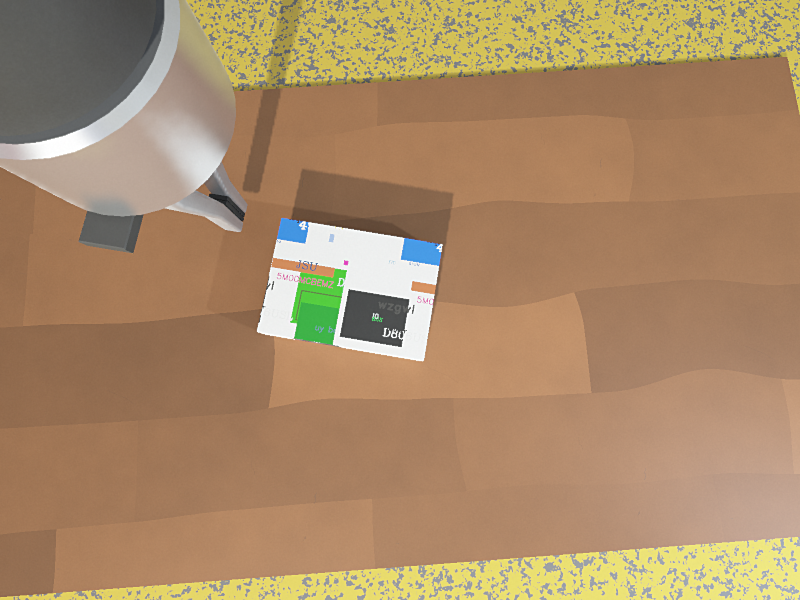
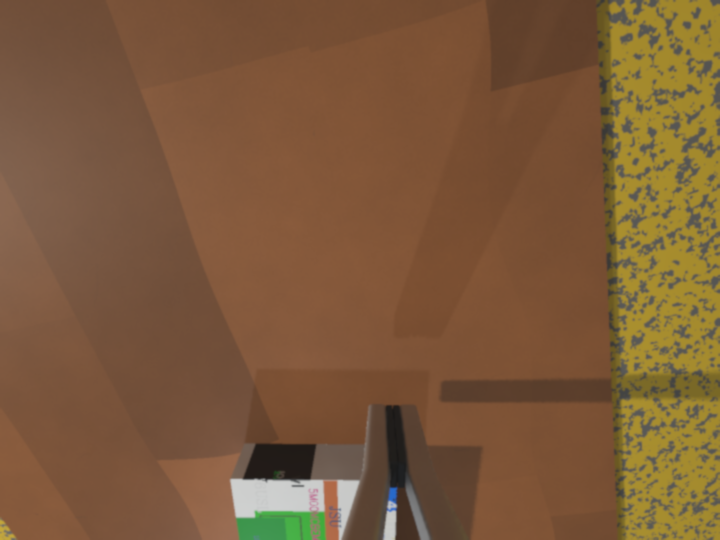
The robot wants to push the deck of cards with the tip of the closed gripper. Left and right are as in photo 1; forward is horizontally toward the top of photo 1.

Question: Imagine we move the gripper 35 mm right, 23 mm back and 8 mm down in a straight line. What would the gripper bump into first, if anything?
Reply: The deck of cards
